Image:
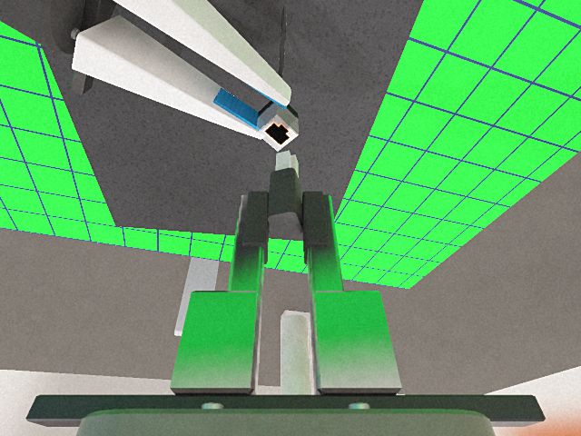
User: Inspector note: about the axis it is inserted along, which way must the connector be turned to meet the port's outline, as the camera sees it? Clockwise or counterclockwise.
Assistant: counterclockwise

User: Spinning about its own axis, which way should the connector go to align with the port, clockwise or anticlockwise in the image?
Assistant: It should go anticlockwise.

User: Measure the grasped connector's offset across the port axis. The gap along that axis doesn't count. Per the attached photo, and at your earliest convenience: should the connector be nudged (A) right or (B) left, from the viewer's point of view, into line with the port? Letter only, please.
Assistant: B

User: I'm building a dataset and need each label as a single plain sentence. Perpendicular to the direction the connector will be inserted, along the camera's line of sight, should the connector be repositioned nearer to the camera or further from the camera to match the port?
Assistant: It should be repositioned nearer to the camera.

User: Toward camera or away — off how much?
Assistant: 4.6 mm away from the camera.
